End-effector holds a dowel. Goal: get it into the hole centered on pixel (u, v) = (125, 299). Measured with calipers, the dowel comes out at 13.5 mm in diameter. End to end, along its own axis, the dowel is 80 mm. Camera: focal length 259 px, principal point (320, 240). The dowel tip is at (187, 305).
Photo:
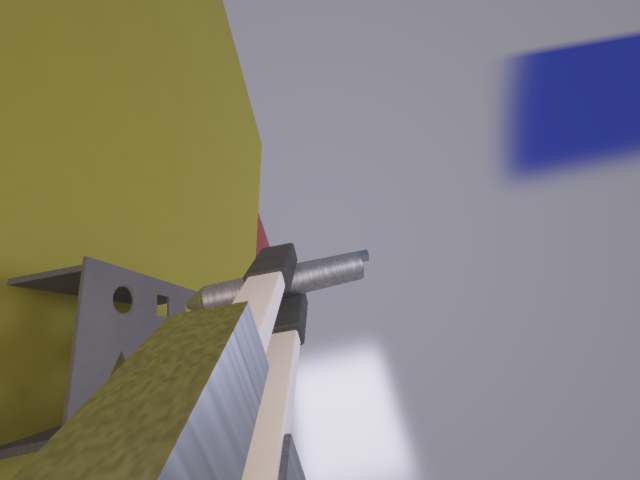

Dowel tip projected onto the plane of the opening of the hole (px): (89, 324)
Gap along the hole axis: 42 mm
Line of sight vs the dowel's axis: 74 deg

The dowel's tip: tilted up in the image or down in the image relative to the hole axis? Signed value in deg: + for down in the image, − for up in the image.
1
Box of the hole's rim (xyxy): [114, 286, 134, 313]
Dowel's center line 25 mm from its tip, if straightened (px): (244, 294)
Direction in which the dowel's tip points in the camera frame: [-0.96, 0.19, -0.22]
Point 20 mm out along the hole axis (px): (163, 291)

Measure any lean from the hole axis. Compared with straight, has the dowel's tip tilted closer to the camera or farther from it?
Closer to the camera.
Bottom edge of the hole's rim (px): (126, 313)
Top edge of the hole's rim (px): (123, 286)

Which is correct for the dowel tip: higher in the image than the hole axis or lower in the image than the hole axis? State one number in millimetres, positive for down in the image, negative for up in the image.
8

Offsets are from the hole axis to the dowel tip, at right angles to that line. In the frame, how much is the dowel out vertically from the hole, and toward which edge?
8 mm, toward the bottom edge
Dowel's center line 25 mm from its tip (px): (245, 291)

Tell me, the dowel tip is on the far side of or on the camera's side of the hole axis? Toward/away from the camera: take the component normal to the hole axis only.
Camera's side
